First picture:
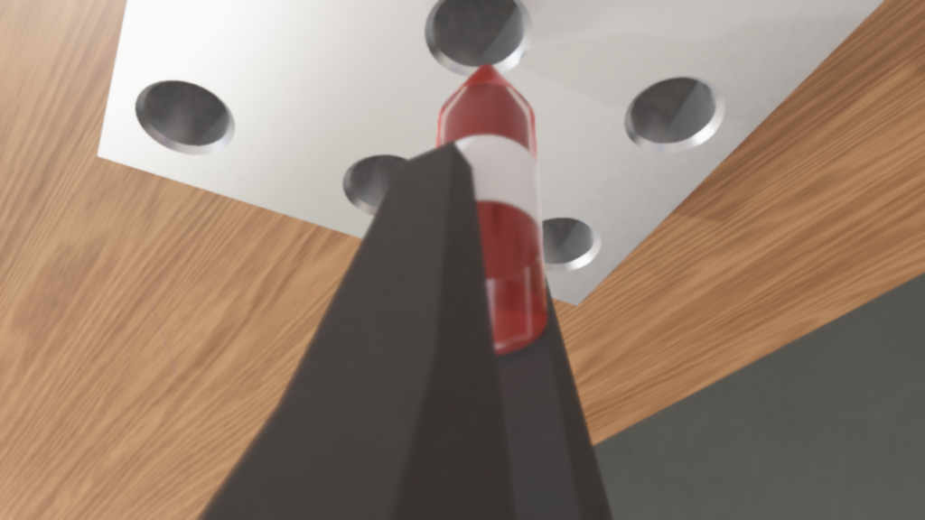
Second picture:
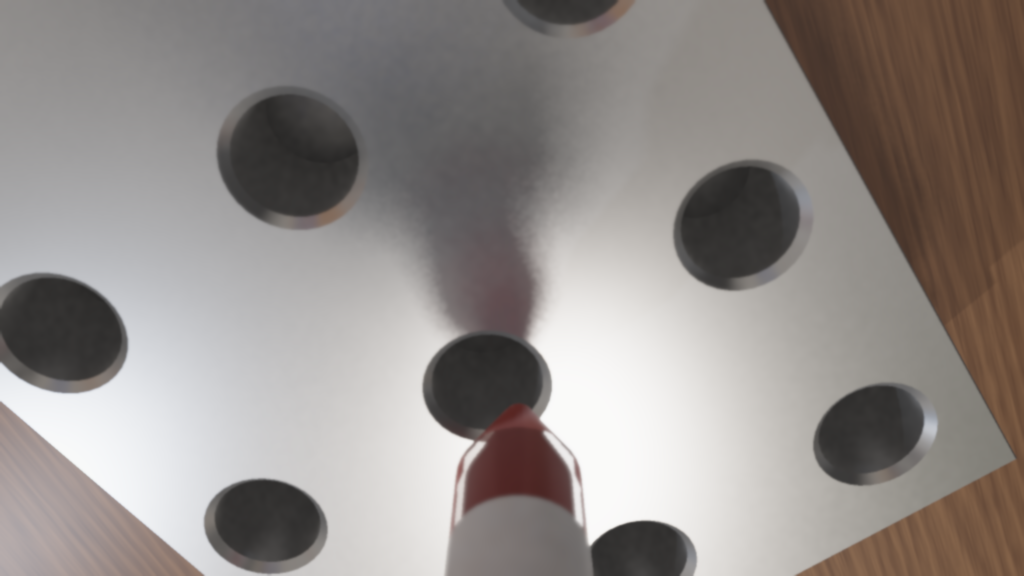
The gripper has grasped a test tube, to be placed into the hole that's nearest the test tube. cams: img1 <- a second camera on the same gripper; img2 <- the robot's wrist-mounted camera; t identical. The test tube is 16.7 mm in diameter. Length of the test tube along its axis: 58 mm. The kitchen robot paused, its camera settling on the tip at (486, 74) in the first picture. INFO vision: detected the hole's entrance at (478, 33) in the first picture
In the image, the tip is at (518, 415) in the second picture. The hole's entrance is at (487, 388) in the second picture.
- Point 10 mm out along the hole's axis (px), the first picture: (479, 66)
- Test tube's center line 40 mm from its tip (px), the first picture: (485, 226)
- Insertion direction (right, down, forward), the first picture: [0.01, -0.76, 0.64]
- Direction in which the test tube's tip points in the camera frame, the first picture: [0.03, -0.73, 0.69]
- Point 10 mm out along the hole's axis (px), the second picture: (489, 425)
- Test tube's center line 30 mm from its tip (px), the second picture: (518, 560)
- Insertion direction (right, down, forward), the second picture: [-0.05, -0.43, 0.90]
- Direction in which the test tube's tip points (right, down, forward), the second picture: [0.01, -0.43, 0.90]
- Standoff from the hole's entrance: 0.67 cm
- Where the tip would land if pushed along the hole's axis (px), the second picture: (516, 391)
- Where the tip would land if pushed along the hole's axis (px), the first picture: (486, 52)
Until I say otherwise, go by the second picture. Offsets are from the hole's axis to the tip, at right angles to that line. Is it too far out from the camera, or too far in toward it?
Too far out from the camera, 1.0 mm.
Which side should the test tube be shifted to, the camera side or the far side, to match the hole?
The camera side, 1.0 mm.
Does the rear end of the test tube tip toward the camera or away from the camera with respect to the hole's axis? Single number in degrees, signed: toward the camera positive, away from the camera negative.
0
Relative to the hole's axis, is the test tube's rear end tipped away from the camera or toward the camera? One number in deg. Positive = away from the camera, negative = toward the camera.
0
